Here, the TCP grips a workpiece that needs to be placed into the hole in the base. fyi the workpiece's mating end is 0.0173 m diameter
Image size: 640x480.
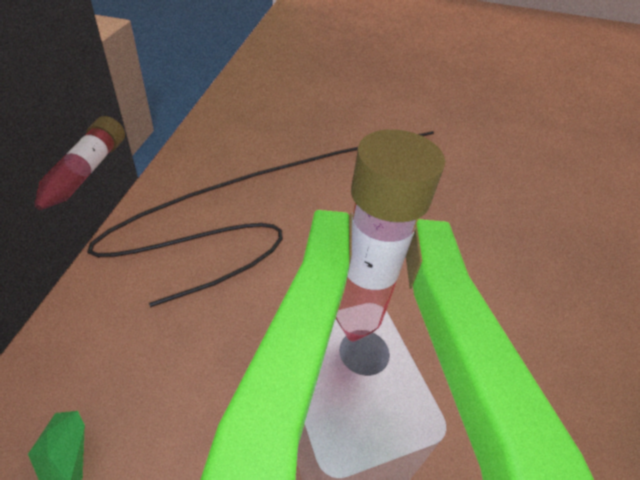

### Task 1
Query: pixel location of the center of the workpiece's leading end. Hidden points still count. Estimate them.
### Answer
(352, 336)
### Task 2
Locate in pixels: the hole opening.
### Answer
(364, 351)
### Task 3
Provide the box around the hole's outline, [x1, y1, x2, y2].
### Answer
[339, 329, 389, 375]
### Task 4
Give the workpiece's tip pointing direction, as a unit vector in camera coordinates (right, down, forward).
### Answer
[-0.08, 0.69, 0.72]
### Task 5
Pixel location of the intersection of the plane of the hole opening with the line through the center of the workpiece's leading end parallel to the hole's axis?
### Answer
(351, 341)
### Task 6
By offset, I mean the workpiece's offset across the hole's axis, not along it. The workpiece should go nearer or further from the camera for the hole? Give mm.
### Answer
Nearer, 2.6 mm.
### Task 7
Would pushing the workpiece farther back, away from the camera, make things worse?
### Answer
Yes
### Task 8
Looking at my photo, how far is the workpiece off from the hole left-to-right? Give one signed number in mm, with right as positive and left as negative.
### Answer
-5.8 mm
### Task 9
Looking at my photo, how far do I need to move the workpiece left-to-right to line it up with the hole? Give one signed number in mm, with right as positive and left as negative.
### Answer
+5.8 mm
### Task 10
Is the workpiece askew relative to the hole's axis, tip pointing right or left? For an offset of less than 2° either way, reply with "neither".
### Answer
neither
